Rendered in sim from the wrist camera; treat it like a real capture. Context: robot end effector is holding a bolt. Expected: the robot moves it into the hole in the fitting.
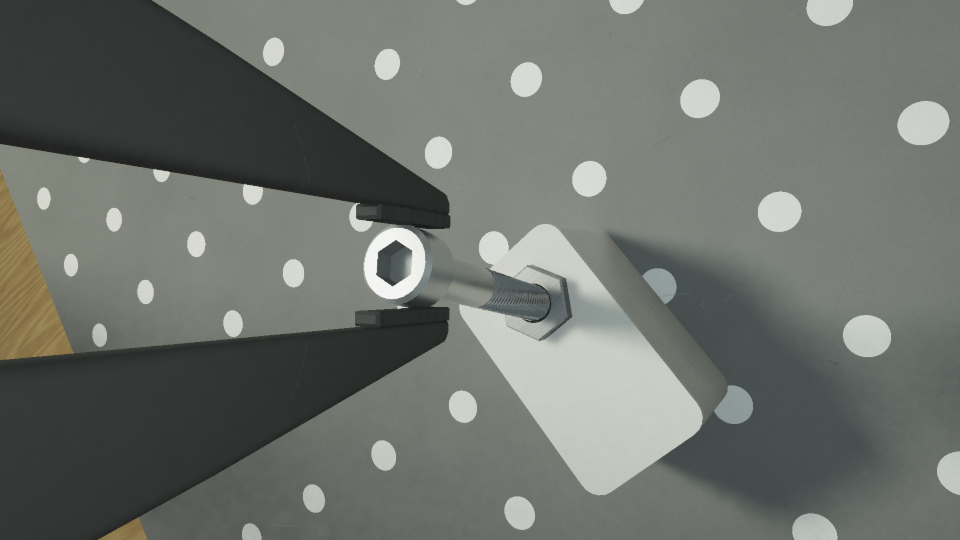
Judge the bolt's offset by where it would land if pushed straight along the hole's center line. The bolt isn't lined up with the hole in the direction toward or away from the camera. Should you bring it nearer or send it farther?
Farther
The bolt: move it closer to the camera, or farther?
Farther
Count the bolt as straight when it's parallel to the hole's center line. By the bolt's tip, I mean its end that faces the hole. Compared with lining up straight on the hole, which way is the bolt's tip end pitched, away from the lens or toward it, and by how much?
Away from the lens, 3°
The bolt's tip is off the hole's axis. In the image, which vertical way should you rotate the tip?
Up
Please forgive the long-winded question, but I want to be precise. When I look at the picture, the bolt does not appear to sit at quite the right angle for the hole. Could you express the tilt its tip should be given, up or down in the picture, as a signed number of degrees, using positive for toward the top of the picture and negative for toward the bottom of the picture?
+9°
